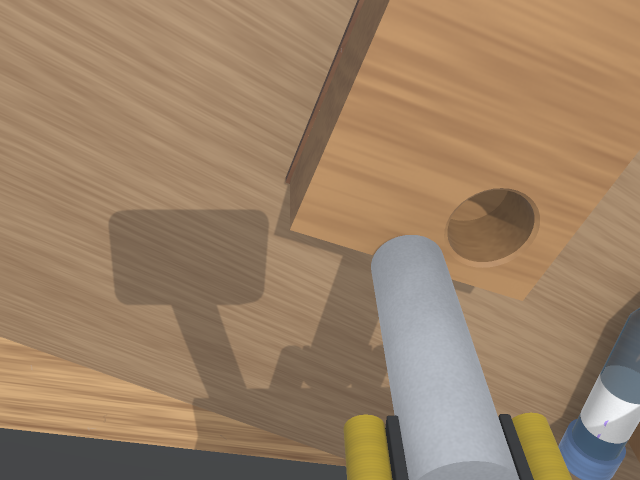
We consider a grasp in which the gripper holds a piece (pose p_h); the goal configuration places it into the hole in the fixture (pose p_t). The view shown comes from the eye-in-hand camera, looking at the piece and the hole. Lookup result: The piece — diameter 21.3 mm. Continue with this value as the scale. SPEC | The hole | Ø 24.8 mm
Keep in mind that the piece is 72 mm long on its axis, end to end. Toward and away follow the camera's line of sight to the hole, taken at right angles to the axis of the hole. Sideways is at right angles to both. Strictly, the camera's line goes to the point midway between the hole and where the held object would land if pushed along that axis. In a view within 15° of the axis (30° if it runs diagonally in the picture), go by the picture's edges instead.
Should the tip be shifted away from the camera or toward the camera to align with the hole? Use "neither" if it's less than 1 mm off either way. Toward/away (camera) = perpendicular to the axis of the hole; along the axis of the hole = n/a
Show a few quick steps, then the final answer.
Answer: Tip at [407, 264], hole at [491, 229]
Gap along the axis ≈ 1.2 mm
Pushed straight in, it lands at [406, 262]
Its miss has a component of 1.2 px away from the camera
Scale that way ≈ 2.73 px/mm
Offset = 1.2 / 2.73 = 0.4 mm
Final answer: neither
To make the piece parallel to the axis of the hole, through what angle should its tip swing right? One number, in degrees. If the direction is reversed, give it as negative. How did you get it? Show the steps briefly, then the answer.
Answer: Tip at [407, 264]
50 mm back along its center line: [441, 402]
If it were straight, that would be at [444, 401]
The difference has a component of 3.4 px left
At about 4.53 px/mm, that's 3.4 / 4.53 = 0.8 mm
Its tail end leans asin(0.8 / 50) = 1° that way, so its tip points right
Final answer: -1
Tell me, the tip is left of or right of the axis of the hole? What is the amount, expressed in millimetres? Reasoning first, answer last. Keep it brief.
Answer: Tip at [407, 264], hole at [491, 229]
Gap along the axis ≈ 1.2 mm
Pushed straight in, it lands at [406, 262]
Its miss has a component of 91.1 px left
Scale that way ≈ 3.53 px/mm
Offset = 91.1 / 3.53 = 25.8 mm
Final answer: left, 25.8 mm
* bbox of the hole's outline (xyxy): [448, 192, 535, 264]
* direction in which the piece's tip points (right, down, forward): [-0.01, -0.58, 0.81]
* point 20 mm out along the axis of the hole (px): [514, 273]
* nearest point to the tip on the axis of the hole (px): [493, 232]
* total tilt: 1°
